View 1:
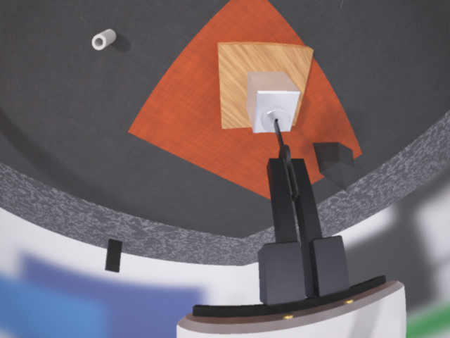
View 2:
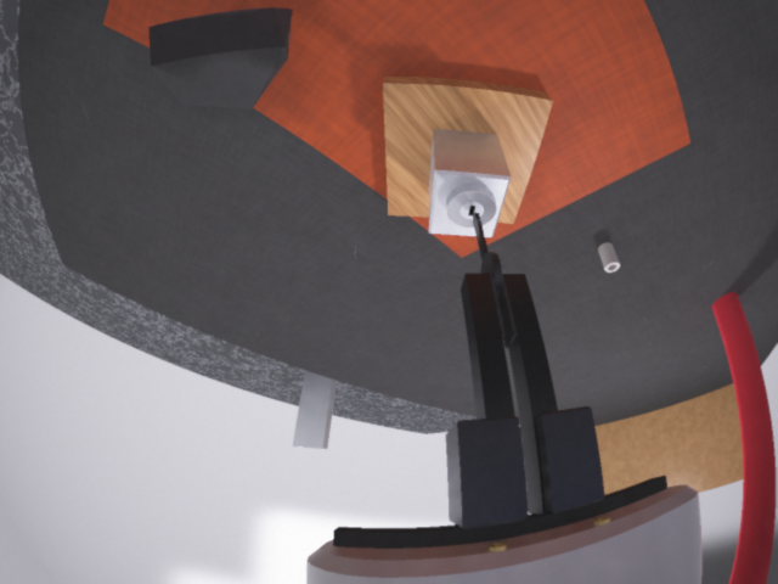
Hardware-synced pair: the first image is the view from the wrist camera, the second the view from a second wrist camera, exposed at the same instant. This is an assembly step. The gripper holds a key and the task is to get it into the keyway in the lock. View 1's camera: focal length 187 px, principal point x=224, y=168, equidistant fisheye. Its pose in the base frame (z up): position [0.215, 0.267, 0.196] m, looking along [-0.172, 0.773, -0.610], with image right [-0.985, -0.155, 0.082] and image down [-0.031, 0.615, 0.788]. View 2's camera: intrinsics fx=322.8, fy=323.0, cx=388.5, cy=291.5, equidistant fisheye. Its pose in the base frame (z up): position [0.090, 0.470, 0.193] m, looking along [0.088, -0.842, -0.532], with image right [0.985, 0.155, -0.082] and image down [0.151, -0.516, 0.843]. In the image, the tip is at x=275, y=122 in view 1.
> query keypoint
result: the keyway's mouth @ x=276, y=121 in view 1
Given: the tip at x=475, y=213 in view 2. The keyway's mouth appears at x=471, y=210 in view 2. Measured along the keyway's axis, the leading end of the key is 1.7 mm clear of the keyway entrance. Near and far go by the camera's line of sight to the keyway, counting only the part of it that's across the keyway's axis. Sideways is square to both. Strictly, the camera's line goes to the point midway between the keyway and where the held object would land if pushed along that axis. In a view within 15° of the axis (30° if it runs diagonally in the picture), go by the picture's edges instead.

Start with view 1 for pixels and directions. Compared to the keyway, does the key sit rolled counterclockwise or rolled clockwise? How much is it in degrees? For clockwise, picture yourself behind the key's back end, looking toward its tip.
Unclear from this view: somewhere between 17° clockwise and 14° counterclockwise. A closer look or another angle would help.
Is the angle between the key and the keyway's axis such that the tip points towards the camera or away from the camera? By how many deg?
0°
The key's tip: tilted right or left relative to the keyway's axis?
Right
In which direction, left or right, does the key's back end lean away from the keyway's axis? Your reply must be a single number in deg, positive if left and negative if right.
+5
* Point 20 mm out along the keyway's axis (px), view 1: x=282, y=136
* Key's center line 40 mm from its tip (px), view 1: x=283, y=156
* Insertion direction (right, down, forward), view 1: [-0.08, -0.79, 0.61]
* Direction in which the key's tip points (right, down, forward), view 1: [0.00, -0.82, 0.57]
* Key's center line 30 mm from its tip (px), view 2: x=485, y=256
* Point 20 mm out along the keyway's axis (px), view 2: x=475, y=238
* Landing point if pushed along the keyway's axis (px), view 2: x=474, y=211
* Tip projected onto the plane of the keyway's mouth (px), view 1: x=274, y=121
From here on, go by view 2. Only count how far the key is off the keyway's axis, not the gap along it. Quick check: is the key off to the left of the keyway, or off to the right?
It's off to the right.
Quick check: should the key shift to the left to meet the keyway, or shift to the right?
It should shift to the left.
